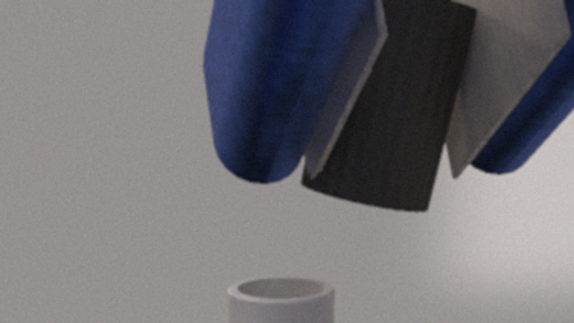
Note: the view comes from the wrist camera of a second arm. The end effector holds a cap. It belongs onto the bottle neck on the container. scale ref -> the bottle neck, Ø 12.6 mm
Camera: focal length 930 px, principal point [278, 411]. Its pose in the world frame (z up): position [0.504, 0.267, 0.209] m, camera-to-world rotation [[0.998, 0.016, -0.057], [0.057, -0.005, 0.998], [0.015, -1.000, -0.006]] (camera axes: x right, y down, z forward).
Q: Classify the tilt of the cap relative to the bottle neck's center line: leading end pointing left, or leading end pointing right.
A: Left
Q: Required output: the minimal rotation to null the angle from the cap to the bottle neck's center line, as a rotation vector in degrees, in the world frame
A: [1, -11, -4]
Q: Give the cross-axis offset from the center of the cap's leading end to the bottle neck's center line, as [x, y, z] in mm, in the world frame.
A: [-10.0, -17.5, -6.7]
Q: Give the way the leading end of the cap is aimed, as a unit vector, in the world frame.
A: [-0.20, 0.34, -0.92]
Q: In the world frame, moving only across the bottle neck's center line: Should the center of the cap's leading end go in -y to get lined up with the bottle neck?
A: Yes
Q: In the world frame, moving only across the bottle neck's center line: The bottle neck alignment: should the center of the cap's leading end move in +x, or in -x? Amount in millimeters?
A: -x, 10.0 mm
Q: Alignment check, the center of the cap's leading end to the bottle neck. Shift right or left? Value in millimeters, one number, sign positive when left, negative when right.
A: +10.2
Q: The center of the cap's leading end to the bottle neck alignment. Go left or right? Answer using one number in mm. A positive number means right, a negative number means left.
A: -10.2
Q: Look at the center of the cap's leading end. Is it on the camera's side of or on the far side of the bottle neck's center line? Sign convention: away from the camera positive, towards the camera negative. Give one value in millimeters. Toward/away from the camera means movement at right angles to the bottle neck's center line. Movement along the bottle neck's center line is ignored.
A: +18.6
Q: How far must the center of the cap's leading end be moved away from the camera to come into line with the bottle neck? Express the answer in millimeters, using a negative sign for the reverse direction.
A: -18.6
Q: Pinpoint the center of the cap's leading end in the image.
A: [364, 196]
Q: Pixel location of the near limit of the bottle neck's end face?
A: [278, 301]
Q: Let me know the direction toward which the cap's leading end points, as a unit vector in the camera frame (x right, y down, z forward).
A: [-0.19, 0.92, 0.35]
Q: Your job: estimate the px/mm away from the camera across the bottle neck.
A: 2.1
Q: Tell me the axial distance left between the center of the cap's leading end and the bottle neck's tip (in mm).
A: 7.9 mm
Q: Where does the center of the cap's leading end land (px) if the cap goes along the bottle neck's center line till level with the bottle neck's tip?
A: [362, 255]
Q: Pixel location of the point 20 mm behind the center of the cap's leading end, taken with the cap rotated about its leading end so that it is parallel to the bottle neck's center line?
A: [368, 33]
